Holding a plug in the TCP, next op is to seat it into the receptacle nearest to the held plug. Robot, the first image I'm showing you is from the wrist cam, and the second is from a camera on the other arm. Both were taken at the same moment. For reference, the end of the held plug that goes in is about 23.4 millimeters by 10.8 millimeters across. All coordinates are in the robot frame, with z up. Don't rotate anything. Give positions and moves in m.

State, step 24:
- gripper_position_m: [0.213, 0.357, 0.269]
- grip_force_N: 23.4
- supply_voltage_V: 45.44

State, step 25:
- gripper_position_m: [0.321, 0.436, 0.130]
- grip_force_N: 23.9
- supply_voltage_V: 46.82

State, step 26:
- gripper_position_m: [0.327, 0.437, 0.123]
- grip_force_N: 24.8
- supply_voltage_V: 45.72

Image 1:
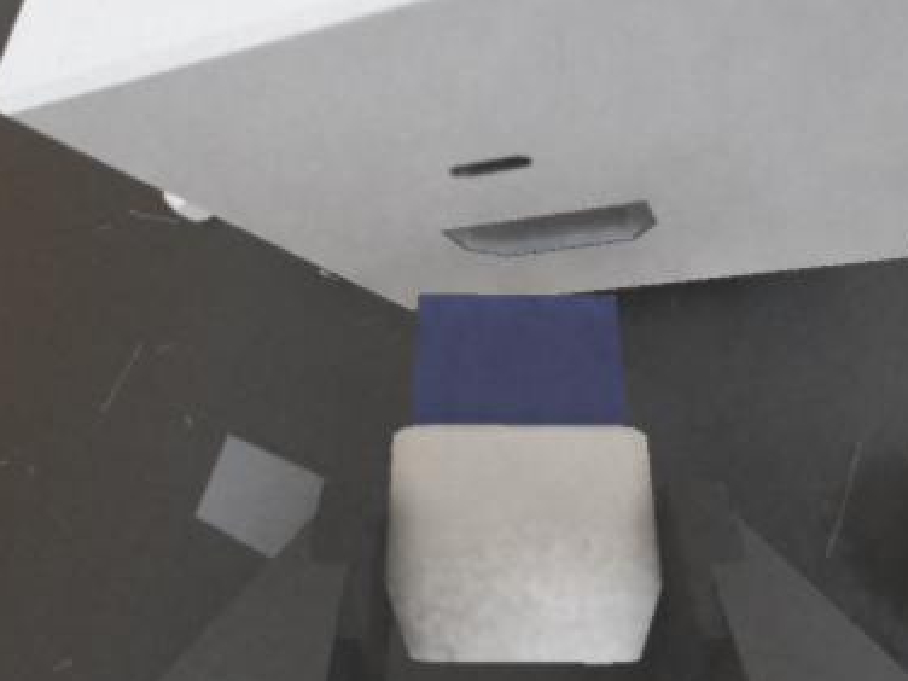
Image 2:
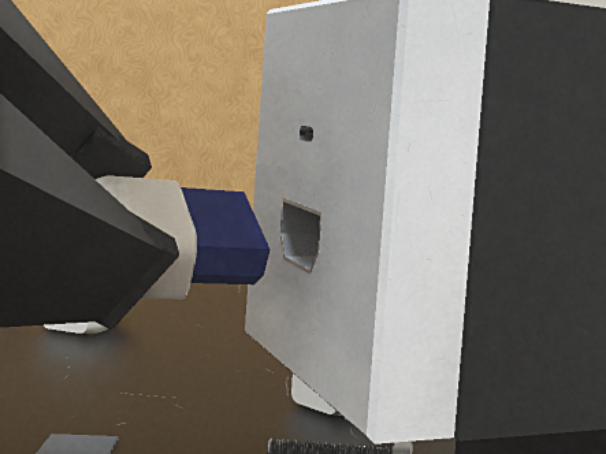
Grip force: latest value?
24.8 N

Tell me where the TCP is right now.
[0.327, 0.437, 0.123]
